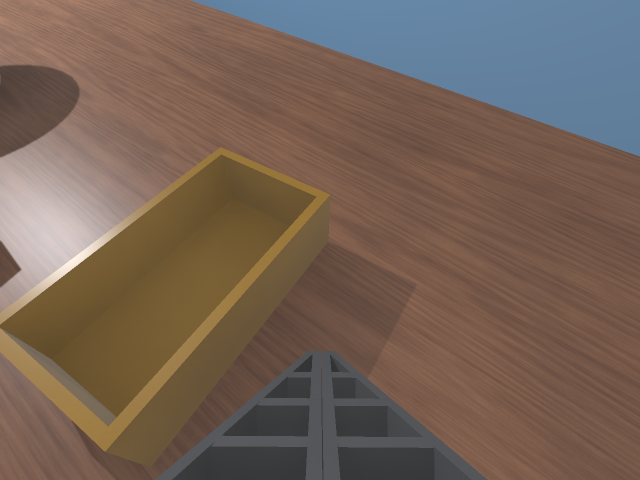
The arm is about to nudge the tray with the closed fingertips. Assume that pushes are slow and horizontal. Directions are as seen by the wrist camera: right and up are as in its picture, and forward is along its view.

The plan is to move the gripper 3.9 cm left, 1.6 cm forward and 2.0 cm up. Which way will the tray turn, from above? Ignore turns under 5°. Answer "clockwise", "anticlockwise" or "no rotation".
no rotation
